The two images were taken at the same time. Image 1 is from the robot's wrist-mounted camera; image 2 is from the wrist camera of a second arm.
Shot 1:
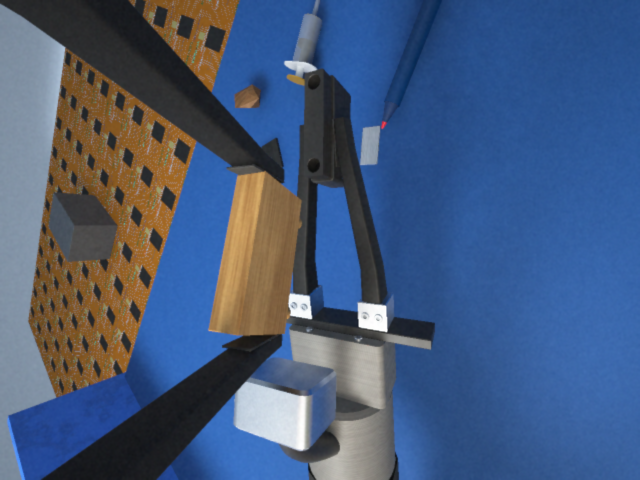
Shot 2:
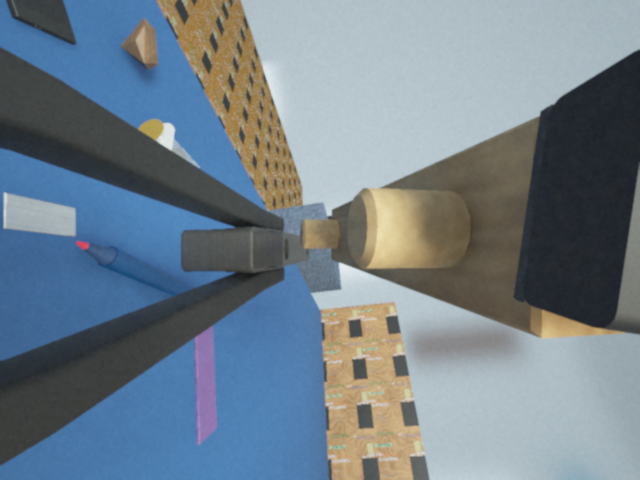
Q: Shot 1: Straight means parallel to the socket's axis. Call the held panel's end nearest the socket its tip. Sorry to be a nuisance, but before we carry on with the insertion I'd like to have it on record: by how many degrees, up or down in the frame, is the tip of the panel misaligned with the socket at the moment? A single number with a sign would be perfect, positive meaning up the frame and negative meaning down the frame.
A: -17°
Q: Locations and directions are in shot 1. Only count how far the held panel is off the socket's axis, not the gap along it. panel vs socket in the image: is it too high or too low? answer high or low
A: low
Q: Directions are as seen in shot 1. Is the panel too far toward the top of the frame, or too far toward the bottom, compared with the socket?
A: Too far toward the bottom
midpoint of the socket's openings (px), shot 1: [313, 123]
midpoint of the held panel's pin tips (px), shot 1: [291, 266]
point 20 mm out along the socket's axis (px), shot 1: [293, 109]
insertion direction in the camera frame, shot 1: [0.46, -0.03, 0.89]
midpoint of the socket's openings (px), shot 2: [299, 248]
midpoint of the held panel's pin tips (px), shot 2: [316, 232]
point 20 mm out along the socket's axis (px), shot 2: [345, 248]
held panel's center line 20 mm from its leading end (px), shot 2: [429, 233]
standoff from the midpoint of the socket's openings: 18 mm
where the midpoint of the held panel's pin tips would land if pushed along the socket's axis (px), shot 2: [212, 234]
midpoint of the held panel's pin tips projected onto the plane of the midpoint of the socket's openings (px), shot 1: [308, 263]
